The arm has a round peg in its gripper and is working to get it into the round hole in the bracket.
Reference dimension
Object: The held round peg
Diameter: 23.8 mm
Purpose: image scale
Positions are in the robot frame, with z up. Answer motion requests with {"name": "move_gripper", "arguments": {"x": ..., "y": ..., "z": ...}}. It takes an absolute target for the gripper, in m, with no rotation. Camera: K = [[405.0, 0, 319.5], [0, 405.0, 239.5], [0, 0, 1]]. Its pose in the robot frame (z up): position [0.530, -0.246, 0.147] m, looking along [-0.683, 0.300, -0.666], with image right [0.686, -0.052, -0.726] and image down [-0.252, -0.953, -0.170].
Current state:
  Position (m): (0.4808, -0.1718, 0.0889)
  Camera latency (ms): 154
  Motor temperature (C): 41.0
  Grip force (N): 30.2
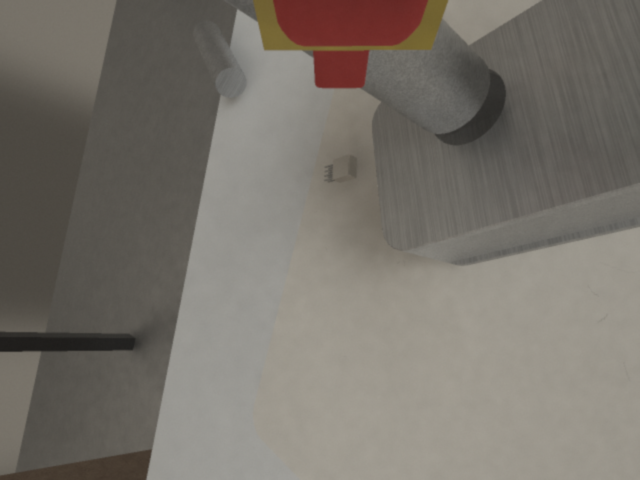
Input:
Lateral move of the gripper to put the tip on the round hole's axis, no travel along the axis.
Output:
{"name": "move_gripper", "arguments": {"x": 0.4809, "y": -0.1719, "z": 0.0889}}
